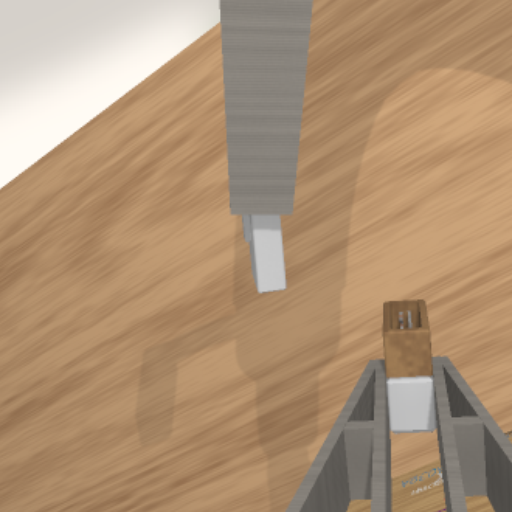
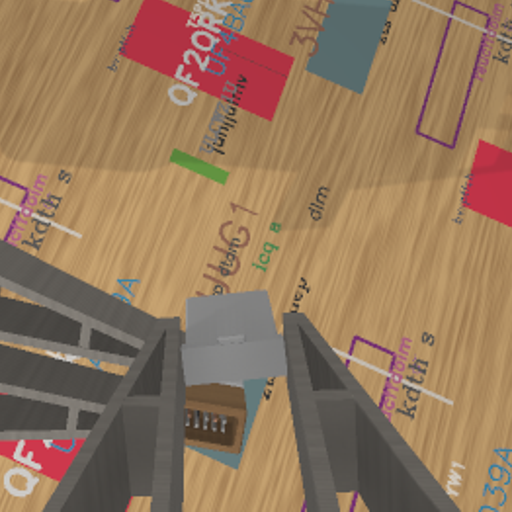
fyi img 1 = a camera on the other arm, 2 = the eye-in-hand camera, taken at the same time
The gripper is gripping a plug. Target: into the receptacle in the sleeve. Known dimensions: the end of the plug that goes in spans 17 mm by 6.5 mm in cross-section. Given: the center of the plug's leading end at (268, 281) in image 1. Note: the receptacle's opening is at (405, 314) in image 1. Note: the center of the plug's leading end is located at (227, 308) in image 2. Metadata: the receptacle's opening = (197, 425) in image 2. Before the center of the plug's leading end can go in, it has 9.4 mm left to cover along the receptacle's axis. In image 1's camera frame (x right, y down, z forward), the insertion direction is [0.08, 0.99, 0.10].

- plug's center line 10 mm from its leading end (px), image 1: (264, 240)
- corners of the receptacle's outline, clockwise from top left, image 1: (389, 303), (418, 301), (422, 327), (390, 329)
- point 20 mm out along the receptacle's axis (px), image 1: (399, 230)
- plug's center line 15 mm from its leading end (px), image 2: (231, 341)
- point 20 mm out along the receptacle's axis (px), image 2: (198, 481)
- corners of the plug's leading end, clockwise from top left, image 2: (185, 297), (267, 288), (271, 318), (189, 327)
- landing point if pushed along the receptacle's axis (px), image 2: (225, 290)
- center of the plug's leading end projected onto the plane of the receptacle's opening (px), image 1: (272, 319)
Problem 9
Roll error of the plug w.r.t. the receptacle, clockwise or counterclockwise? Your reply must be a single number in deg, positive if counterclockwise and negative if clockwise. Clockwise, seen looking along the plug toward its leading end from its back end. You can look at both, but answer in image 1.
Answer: 16.4
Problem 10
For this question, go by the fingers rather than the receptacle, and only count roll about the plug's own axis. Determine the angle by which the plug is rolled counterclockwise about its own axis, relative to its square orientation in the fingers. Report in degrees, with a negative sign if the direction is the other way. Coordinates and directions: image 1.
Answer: 3.3
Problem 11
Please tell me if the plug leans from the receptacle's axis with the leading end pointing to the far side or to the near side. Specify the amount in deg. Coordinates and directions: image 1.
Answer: 0.0 degrees
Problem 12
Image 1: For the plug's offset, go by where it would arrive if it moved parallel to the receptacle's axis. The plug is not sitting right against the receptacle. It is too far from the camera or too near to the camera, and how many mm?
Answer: Too far from the camera, by 4.6 mm.
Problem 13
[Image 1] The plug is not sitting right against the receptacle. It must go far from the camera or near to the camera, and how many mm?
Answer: Near to the camera, by 4.6 mm.
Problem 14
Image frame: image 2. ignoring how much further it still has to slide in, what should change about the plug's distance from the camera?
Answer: make it farther
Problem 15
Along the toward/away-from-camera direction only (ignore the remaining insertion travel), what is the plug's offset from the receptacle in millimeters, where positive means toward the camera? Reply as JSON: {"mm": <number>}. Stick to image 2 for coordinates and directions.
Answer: {"mm": 30.7}
